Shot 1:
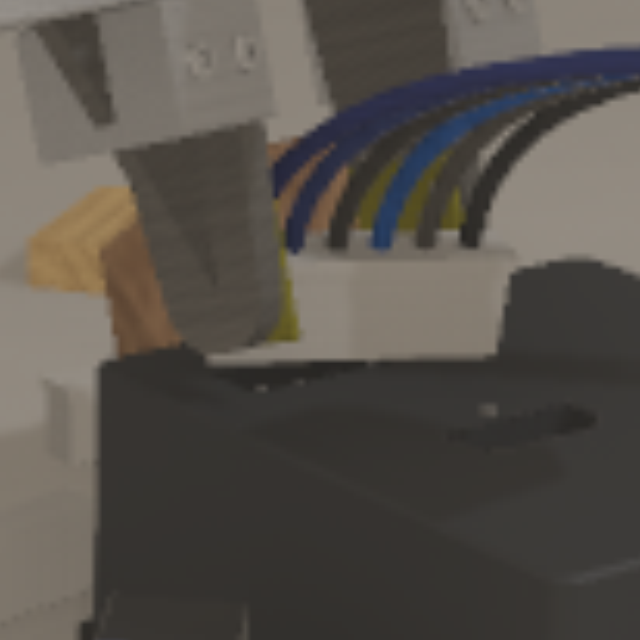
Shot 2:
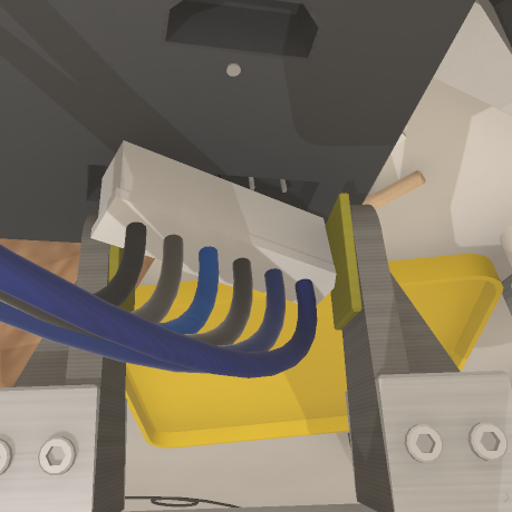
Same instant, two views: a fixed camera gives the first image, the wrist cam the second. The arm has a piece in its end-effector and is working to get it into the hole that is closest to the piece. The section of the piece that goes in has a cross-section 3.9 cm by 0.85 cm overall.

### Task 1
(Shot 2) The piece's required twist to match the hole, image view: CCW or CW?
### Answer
CCW
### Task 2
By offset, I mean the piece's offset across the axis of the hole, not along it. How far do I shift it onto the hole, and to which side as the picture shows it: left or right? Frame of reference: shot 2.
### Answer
2 mm to the left
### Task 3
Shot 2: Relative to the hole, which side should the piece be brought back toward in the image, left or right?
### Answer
Left
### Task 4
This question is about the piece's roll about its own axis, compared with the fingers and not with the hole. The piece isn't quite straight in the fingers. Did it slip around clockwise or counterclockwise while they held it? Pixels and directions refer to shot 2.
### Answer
It slipped around clockwise, 31 degrees.
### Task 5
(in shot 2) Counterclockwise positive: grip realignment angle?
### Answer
+31°
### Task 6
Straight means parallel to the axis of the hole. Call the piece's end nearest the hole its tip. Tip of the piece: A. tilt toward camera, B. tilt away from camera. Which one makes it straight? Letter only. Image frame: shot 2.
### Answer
A
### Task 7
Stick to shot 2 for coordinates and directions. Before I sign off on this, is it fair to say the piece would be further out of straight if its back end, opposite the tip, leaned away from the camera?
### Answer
No
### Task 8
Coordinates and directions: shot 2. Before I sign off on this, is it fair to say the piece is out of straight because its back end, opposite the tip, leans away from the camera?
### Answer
No
